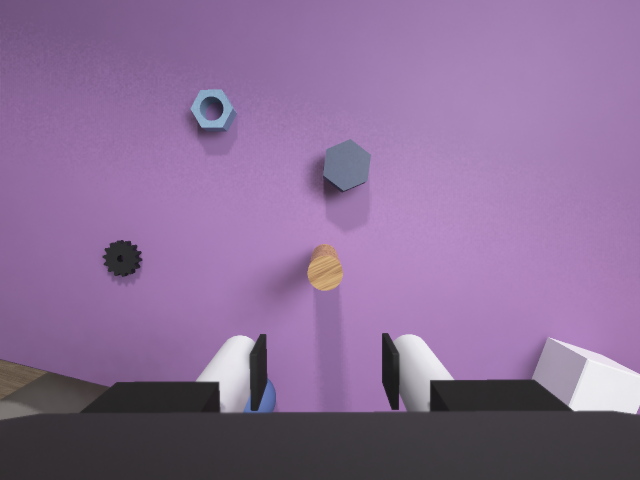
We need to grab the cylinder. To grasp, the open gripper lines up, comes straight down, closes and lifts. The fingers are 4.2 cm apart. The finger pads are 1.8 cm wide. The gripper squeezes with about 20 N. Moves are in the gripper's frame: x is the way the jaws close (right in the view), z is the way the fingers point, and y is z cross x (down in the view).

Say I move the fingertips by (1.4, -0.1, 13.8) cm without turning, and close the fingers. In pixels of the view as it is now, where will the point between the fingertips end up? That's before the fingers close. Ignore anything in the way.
(342, 283)

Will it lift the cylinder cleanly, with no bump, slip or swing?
No.

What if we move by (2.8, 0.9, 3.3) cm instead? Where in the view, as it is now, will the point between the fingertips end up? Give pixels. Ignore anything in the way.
(385, 347)

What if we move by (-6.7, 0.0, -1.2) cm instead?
(125, 372)

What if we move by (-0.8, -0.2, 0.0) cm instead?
(301, 351)

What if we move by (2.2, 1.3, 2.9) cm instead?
(373, 359)

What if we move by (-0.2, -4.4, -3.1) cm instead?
(317, 245)

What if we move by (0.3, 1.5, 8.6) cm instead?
(329, 325)

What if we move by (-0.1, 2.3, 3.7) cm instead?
(322, 374)

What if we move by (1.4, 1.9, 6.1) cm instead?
(350, 347)
